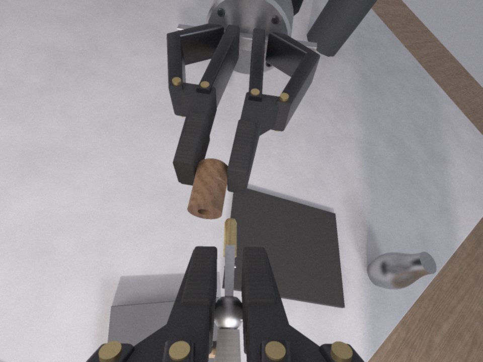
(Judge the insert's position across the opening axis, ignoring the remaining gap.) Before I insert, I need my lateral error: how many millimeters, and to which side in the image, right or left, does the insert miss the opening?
12 mm, right

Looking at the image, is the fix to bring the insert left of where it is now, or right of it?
The fix is to bring it left.

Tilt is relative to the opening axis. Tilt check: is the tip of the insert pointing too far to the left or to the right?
left

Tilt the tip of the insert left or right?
Right

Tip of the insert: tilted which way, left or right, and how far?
7° to the left
